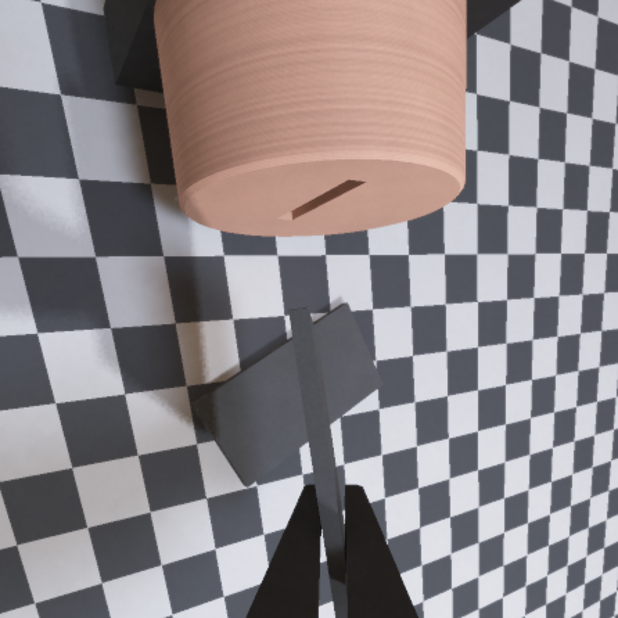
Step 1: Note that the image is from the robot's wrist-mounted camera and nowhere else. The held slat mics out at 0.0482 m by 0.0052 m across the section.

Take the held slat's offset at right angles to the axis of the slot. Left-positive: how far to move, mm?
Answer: -7 mm

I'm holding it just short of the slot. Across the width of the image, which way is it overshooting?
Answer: To the left.

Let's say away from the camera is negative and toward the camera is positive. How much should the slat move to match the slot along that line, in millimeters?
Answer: -39 mm

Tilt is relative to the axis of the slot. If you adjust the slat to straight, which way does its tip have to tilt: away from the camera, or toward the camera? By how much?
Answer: Toward the camera, 8 degrees

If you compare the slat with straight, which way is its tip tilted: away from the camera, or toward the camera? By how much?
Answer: Away from the camera, 8 degrees

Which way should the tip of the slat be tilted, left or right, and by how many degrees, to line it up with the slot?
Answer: Right, 4 degrees
